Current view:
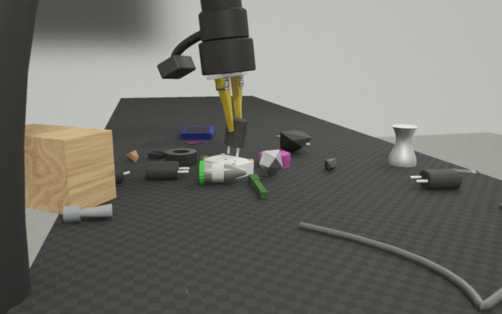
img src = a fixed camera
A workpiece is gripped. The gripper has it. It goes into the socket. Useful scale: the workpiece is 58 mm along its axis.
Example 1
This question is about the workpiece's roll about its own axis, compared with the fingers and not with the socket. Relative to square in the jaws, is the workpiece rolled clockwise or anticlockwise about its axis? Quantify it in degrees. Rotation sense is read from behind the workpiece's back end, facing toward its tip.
Unclear from this view: somewhere between 23° clockwise and 9° anticlockwise. A closer look or another angle would help.
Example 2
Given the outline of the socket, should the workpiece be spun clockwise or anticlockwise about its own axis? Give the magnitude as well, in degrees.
Hard to tell from this view: somewhere between 16° clockwise and 15° anticlockwise. I'd look again from closer, or from another side.
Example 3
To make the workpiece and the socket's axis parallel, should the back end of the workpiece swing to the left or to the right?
left
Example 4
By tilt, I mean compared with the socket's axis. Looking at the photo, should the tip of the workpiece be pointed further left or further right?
It should be pointed further right.
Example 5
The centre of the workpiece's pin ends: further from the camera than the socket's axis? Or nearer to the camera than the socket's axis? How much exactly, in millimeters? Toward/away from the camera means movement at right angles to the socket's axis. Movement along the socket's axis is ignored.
Hard to tell from this view: somewhere between 23 mm further and 51 mm further. A closer look or another angle would help.
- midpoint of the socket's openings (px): (230, 160)
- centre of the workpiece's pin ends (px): (232, 155)
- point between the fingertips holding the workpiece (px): (235, 129)
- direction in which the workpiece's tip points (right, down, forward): [-0.13, 0.96, 0.23]
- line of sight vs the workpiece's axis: 76°
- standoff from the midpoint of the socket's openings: 1 mm
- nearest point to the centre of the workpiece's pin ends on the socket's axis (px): (230, 159)
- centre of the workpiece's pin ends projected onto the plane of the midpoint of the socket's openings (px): (232, 156)
